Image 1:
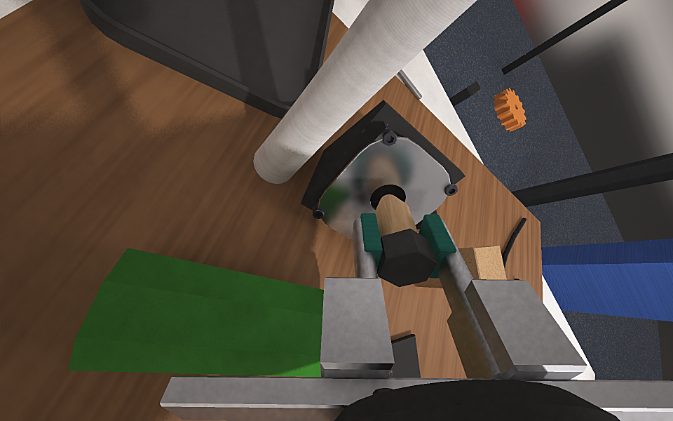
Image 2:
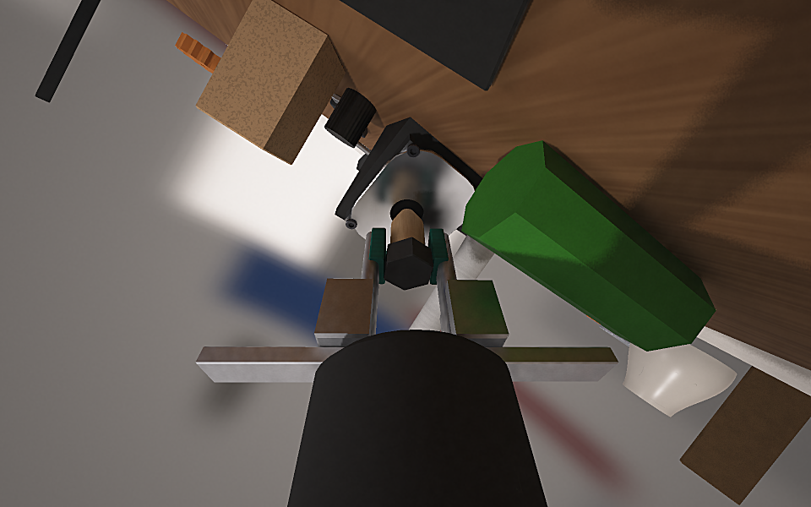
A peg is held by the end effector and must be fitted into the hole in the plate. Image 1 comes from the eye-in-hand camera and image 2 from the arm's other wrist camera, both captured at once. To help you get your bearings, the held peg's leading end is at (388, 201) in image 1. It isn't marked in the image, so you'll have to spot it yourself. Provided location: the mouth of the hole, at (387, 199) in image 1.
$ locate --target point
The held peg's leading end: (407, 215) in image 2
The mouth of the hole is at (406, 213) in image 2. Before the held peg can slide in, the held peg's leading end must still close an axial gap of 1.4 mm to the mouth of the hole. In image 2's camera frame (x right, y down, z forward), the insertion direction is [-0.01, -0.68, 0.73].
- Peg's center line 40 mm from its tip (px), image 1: (405, 263)
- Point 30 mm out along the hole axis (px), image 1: (399, 241)
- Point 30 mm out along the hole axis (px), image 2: (408, 250)
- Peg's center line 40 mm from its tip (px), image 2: (408, 267)
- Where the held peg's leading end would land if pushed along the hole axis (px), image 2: (407, 213)
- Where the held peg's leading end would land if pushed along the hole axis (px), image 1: (387, 199)
